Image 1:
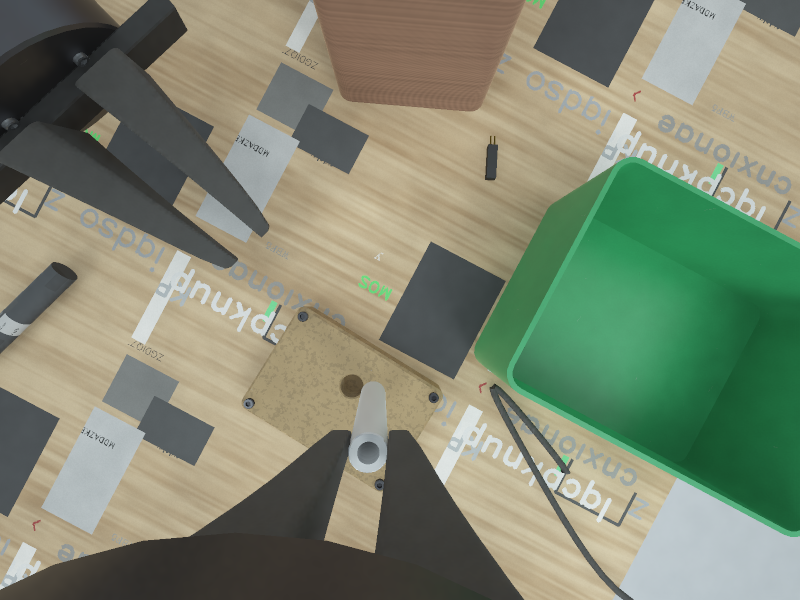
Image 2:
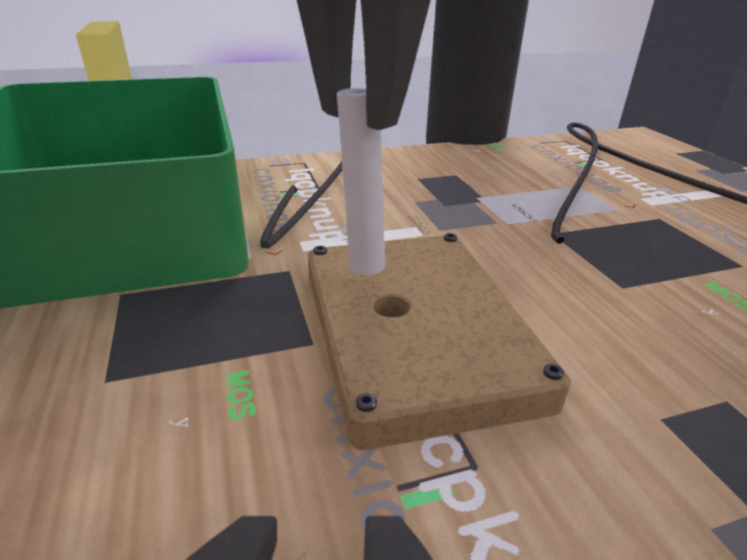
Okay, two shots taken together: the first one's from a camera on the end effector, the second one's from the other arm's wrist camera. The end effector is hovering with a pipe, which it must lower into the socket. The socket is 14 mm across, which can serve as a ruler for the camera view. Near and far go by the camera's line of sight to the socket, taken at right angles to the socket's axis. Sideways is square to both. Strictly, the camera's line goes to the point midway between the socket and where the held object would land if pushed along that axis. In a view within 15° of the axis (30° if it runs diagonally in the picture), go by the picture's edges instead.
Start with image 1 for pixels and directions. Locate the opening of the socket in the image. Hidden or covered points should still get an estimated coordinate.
[351, 386]
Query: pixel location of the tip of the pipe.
[373, 393]
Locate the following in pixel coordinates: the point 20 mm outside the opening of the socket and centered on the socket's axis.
[345, 397]
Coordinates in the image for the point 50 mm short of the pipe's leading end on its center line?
[369, 434]
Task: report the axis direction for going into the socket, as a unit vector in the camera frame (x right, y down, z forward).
[0.00, 0.00, 1.00]
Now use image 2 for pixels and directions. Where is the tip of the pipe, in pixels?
[367, 266]
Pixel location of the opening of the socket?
[391, 305]
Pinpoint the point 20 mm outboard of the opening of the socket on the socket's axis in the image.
[393, 259]
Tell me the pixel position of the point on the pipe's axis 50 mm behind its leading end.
[360, 134]
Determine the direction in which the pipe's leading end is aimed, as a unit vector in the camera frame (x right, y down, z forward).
[0.04, 0.86, 0.51]
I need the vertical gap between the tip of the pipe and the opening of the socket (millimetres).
10.7 mm
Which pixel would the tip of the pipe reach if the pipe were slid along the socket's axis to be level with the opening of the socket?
[367, 289]
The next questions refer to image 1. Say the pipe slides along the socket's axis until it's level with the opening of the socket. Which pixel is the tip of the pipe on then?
[374, 387]
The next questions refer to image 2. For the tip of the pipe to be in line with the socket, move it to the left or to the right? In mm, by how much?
right, 9.6 mm
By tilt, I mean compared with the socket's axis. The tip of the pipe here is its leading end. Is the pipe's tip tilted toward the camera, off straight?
Yes.
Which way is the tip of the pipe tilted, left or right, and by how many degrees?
Right, 4 degrees
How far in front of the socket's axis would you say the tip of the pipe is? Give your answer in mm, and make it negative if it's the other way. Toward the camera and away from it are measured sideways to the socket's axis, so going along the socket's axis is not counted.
-10.0
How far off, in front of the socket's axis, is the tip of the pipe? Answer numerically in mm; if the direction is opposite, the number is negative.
-10.0
